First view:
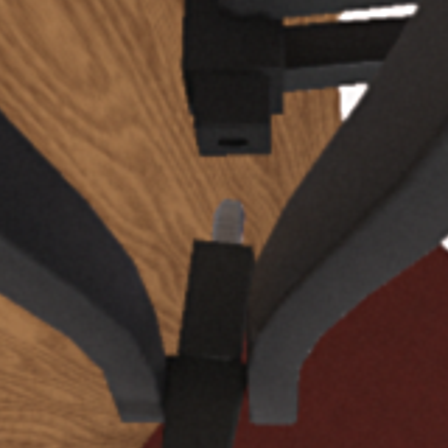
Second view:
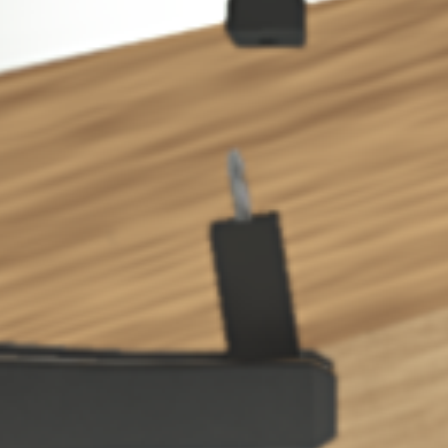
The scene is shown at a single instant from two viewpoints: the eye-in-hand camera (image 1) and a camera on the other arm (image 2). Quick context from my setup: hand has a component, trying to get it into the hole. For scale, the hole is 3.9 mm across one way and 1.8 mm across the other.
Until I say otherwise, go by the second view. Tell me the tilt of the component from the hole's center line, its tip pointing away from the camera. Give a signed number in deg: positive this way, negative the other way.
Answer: -7
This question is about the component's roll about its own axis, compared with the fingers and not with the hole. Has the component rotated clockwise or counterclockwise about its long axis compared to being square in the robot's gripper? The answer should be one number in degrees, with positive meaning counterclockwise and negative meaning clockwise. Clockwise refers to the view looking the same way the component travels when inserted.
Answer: 1
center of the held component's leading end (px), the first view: (231, 200)
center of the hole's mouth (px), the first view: (233, 142)
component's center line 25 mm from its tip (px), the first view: (202, 410)
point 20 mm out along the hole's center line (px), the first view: (230, 292)
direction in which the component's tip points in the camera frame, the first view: [0.13, -0.97, 0.20]
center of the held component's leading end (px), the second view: (233, 150)
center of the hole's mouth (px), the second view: (267, 41)
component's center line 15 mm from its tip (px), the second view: (259, 319)
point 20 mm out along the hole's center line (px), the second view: (267, 267)
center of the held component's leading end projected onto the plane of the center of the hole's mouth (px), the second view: (233, 42)
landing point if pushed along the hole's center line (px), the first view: (233, 128)
